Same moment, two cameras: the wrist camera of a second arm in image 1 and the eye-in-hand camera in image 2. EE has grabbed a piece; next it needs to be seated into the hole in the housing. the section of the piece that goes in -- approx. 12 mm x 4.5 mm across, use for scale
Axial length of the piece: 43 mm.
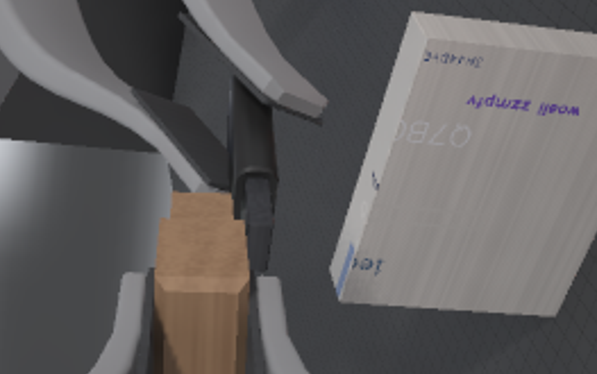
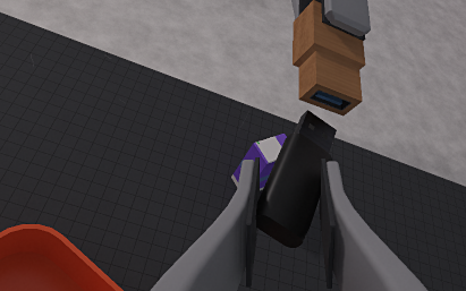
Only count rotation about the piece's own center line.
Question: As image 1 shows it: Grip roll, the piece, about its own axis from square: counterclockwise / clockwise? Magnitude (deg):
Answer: counterclockwise, 31°

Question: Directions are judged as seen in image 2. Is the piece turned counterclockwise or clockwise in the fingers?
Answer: clockwise

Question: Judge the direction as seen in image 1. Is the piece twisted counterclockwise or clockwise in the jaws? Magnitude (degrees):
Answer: counterclockwise, 31°

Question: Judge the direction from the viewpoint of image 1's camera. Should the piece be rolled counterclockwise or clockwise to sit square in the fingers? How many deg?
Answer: clockwise, 31°
